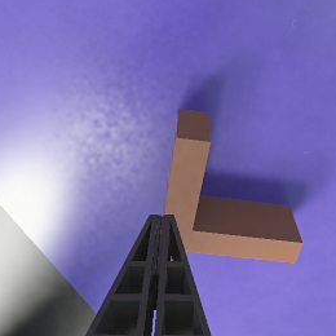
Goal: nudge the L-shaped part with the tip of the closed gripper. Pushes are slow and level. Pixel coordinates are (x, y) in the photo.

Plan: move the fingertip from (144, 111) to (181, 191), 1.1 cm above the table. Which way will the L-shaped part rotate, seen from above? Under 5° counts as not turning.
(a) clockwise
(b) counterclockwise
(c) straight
c
